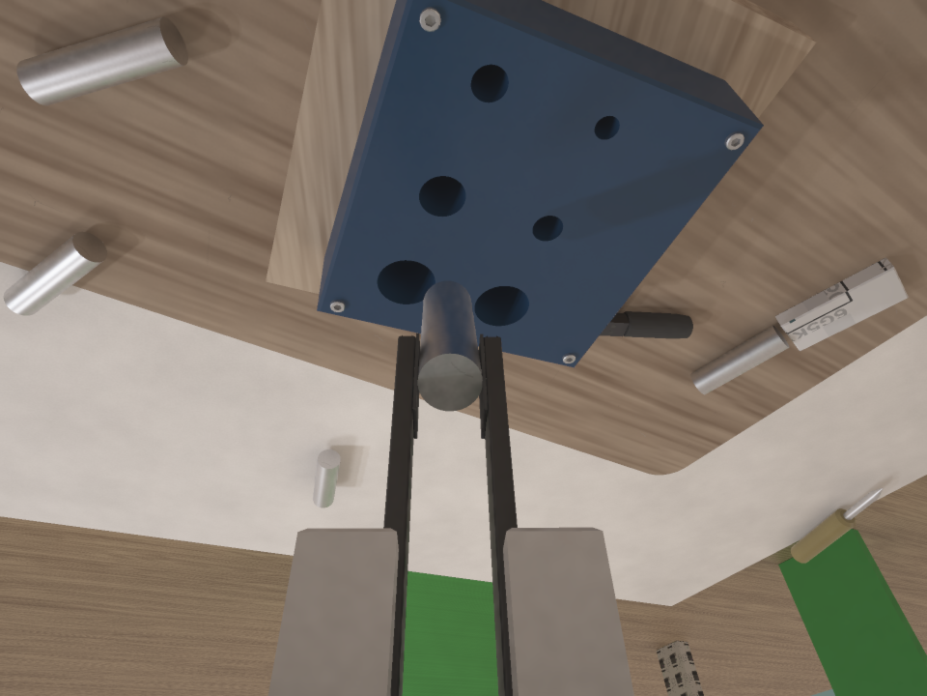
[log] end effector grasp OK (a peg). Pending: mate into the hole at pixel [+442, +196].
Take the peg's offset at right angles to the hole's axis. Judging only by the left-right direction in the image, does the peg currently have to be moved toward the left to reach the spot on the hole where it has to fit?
No
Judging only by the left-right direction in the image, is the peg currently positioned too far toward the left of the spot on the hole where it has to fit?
Yes
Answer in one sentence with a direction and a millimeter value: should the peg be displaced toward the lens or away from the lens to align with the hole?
It should be displaced 12 mm toward the lens.
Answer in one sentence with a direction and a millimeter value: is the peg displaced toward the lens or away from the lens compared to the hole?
It is displaced 12 mm away from the lens.
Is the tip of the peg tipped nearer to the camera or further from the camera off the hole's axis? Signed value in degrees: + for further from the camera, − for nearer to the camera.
23.1
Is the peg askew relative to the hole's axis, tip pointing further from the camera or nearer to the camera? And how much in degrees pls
Further, 23.1°
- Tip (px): (447, 303)
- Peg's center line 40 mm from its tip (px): (450, 377)
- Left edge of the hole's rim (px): (419, 198)
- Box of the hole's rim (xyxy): [419, 176, 465, 216]
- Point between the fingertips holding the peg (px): (449, 349)
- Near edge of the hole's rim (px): (440, 176)
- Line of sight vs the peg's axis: 20.0°
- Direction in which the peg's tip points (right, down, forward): [-0.04, -0.41, 0.91]
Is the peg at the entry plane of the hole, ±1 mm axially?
No
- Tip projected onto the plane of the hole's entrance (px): (442, 234)
